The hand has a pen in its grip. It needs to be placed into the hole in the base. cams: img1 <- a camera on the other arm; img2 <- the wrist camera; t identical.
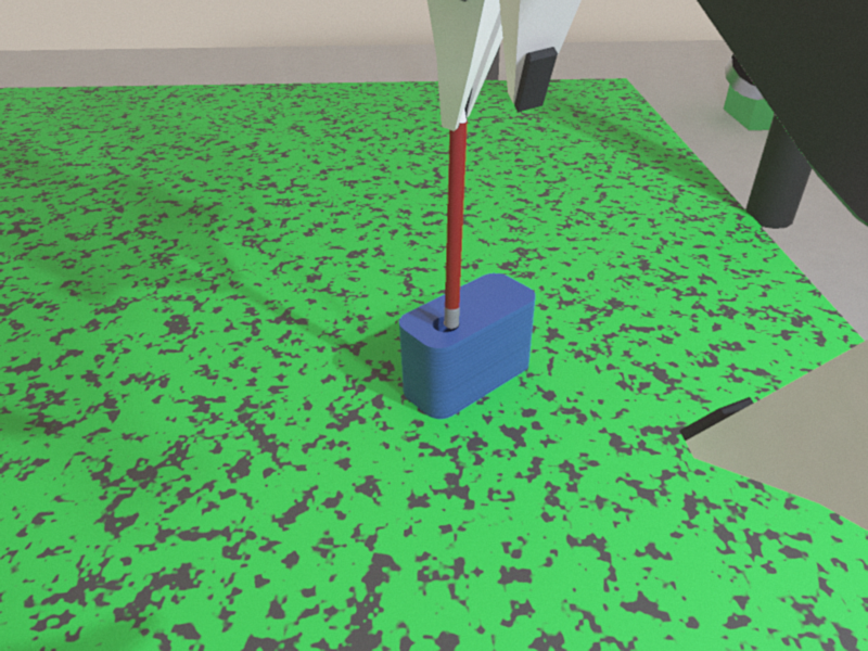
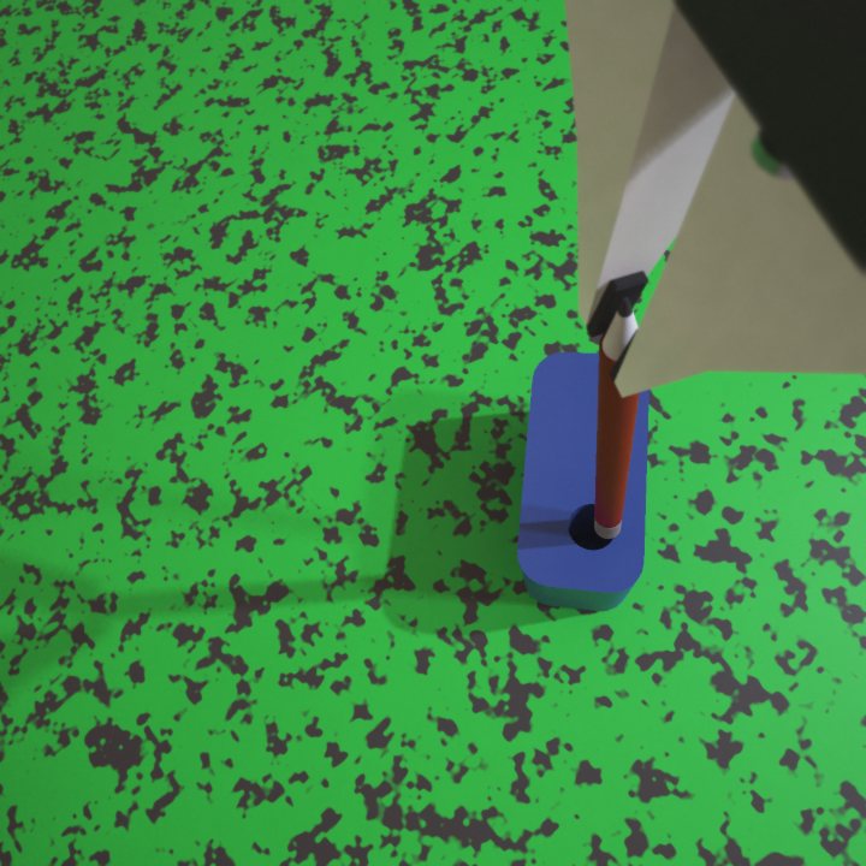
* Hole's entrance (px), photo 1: [445, 324]
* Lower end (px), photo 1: [451, 325]
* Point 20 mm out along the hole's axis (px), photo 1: [445, 293]
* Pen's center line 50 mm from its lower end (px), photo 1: [454, 239]
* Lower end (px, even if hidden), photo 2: [607, 527]
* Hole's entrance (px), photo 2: [591, 526]
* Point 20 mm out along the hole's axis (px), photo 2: [595, 511]
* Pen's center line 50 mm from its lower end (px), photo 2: [612, 466]
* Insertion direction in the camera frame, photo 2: [0.16, 0.34, 0.93]
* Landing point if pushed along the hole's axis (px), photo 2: [607, 528]
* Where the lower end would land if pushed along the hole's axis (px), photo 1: [451, 328]
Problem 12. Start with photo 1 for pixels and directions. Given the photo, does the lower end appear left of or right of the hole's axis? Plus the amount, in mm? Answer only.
Right, 3.0 mm
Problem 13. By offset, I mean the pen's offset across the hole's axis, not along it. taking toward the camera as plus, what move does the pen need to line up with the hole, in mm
-3.6 mm
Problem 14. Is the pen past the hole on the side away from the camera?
No
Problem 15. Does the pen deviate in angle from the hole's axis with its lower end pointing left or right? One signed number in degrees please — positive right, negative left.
-2
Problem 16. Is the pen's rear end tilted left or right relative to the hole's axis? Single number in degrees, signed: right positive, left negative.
+2
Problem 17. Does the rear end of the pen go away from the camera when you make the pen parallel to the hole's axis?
No
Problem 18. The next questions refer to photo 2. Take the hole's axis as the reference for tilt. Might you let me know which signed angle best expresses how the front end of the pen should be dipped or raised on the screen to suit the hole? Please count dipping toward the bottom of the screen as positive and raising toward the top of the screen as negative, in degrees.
-5°
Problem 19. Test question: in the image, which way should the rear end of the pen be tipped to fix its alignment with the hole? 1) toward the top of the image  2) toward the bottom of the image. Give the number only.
2
